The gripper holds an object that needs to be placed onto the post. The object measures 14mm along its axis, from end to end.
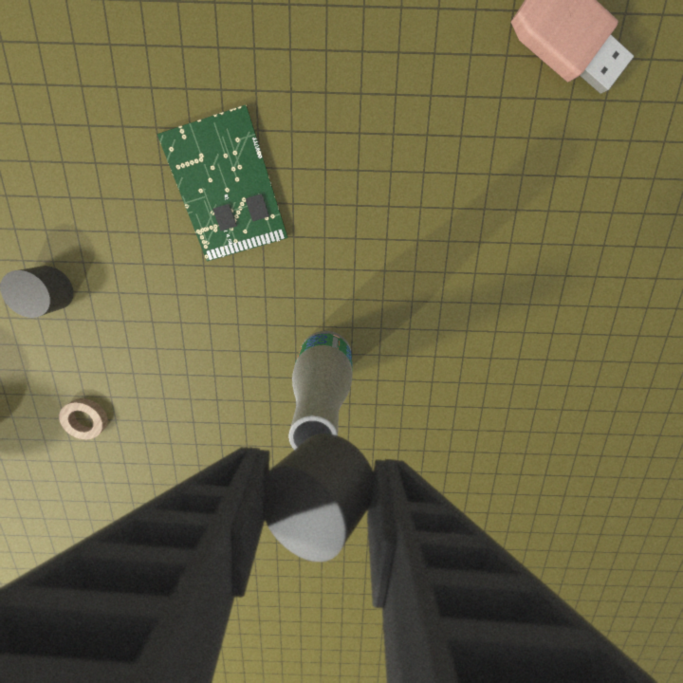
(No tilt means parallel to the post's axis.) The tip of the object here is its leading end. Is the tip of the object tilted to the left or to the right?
The tip is tilted to the right.
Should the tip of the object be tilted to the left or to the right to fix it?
The tip should be tilted to the left.
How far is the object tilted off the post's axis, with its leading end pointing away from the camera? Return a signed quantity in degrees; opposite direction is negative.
1.3
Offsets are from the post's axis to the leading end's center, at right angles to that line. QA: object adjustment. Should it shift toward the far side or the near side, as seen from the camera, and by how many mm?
Far side, 9 mm
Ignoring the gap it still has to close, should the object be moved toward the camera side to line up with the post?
No
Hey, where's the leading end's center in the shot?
[335, 474]
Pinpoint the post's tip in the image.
[313, 438]
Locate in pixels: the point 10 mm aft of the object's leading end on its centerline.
[310, 501]
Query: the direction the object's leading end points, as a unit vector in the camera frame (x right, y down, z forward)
[0.47, -0.22, 0.85]
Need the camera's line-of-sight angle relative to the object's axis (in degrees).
44.4 degrees
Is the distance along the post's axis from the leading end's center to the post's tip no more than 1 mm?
no
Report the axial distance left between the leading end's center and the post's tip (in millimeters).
26 mm
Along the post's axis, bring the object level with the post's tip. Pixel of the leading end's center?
[338, 412]
